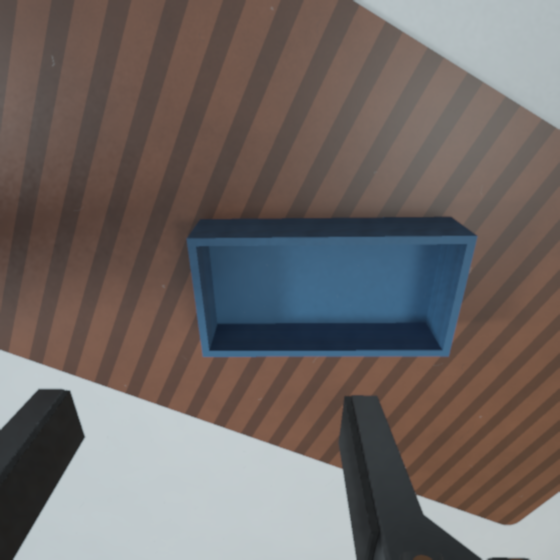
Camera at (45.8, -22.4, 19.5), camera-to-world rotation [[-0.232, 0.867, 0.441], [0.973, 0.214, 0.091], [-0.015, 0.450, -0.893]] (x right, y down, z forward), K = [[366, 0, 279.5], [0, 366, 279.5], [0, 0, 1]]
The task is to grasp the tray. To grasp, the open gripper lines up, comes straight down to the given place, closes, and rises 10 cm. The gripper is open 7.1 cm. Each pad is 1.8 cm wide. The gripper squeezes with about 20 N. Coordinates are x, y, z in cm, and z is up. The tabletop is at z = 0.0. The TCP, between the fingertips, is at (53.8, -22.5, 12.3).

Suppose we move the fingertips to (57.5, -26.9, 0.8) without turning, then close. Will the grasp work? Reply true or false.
true
